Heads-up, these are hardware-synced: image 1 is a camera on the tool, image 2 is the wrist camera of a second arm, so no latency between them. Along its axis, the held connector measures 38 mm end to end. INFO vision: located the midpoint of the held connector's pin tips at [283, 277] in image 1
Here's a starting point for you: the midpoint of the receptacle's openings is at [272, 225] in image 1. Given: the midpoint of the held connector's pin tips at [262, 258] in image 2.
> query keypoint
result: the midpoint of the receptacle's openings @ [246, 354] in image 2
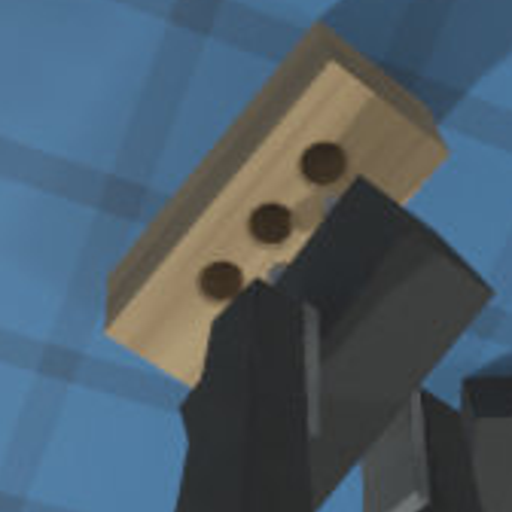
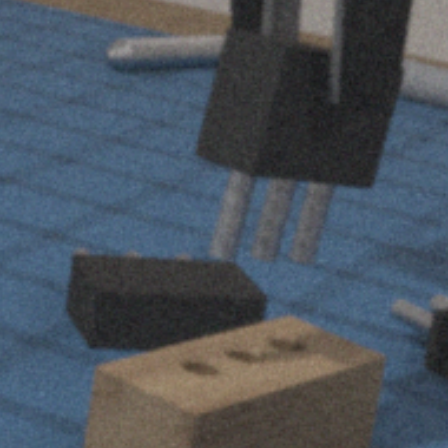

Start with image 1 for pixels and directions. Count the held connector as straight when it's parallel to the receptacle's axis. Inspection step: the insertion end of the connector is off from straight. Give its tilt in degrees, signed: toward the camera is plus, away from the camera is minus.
-7°

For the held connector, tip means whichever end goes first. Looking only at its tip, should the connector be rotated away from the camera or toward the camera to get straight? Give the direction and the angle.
Toward the camera, 7°
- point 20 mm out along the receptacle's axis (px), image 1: [283, 289]
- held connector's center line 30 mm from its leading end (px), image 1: [331, 363]
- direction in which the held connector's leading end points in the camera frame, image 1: [-0.21, -0.39, 0.90]
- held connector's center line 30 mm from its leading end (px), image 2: [306, 95]
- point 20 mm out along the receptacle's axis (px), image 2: [263, 249]
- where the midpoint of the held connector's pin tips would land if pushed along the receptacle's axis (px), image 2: [246, 353]
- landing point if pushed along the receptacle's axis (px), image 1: [272, 220]
